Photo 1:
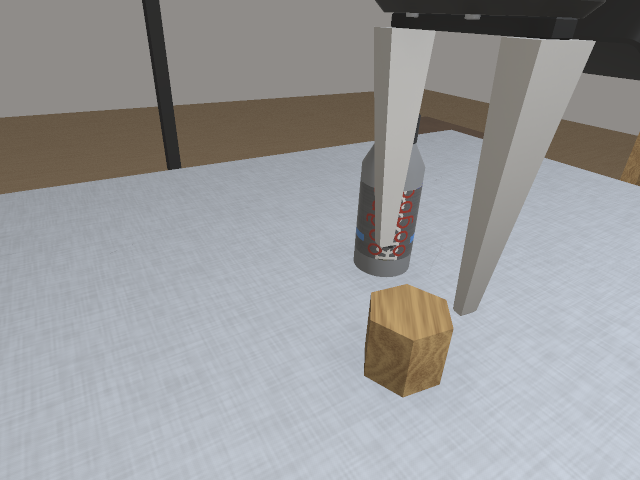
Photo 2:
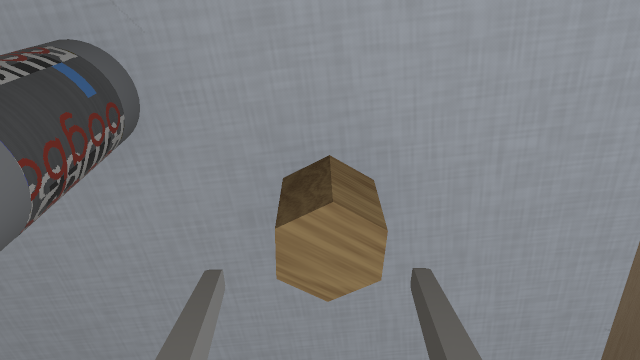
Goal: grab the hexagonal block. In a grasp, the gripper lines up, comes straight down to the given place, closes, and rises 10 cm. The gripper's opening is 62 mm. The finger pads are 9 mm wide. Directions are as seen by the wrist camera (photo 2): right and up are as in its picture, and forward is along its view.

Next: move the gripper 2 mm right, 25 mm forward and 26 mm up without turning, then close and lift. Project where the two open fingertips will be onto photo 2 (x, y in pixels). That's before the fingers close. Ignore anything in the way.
(245, 195) and (402, 195)

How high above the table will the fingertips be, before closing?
23 mm

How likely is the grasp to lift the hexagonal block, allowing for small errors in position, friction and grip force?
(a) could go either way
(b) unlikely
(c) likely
a

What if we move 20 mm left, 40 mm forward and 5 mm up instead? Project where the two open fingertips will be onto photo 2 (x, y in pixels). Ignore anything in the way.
(199, 244) and (343, 243)

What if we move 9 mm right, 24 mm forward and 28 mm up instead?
(262, 190) and (421, 189)

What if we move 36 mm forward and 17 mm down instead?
(245, 295) and (391, 294)

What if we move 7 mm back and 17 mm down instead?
(218, 336) and (416, 335)
